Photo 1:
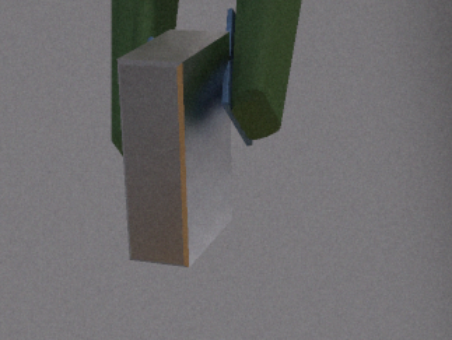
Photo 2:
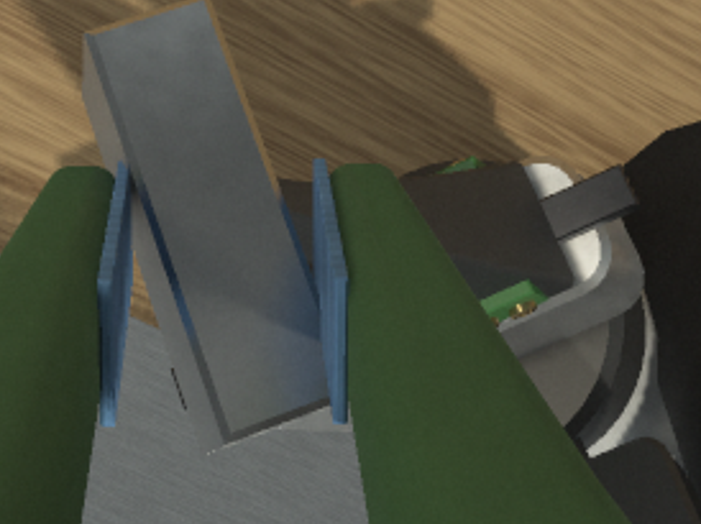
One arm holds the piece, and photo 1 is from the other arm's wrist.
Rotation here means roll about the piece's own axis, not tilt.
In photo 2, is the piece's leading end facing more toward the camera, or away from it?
away
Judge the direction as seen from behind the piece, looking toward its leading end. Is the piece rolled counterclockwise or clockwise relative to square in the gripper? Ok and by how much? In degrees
19 degrees counterclockwise
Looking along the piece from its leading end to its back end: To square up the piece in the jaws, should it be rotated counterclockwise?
yes
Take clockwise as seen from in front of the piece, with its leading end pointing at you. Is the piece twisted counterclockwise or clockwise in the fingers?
clockwise
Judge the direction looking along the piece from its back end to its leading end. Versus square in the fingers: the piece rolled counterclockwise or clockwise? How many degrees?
19 degrees counterclockwise
